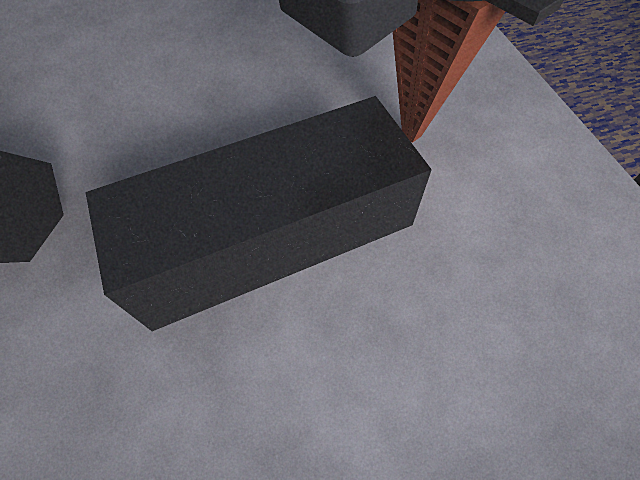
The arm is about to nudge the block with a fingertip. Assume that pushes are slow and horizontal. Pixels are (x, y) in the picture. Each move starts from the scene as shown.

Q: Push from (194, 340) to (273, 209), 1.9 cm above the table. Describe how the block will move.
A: It slides, and turns clockwise by about 15° (seen from above).

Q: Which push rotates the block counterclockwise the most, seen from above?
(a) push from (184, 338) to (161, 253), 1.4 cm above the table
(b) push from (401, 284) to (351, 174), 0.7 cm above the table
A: (b)

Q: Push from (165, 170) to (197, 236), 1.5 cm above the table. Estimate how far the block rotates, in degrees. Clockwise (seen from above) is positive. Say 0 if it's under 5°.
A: -20
